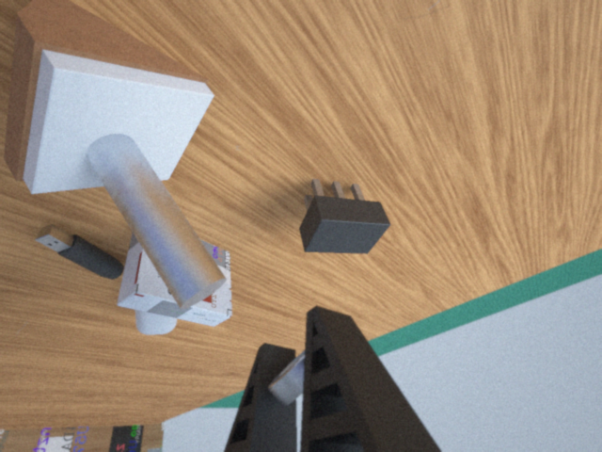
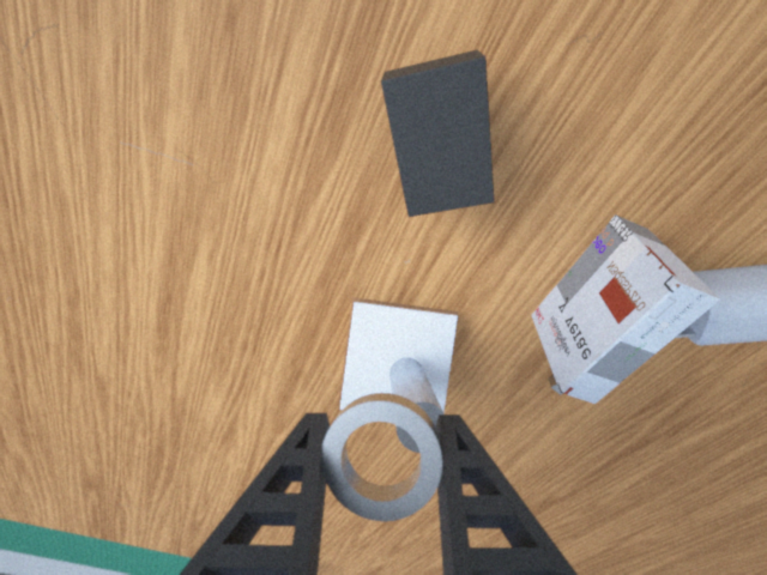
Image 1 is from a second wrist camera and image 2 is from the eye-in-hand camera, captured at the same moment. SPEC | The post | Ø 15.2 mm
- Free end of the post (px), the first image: (204, 293)
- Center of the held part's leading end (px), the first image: (301, 354)
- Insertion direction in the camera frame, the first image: [-0.59, -0.78, 0.18]
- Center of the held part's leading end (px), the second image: (383, 448)
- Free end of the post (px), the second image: (421, 427)
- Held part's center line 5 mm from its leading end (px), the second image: (381, 459)
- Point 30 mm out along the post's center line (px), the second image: (438, 484)
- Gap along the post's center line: 30.3 mm
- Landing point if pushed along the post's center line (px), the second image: (381, 400)
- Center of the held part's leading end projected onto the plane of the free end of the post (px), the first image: (240, 264)
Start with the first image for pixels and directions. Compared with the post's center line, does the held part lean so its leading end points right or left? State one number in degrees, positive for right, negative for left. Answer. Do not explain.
-4
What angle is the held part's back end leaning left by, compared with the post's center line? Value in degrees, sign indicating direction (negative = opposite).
-4
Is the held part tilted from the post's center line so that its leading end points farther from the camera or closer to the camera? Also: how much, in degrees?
6 degrees farther
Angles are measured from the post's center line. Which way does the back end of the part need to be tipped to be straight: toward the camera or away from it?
The back end needs to be tipped away from the camera.
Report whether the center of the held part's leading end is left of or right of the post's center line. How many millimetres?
12.9 mm right
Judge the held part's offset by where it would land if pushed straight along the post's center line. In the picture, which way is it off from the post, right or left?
right
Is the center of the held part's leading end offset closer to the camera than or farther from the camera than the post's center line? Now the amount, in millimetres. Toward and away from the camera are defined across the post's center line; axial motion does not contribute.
6.1 mm closer
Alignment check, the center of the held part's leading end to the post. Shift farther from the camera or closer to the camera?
Farther
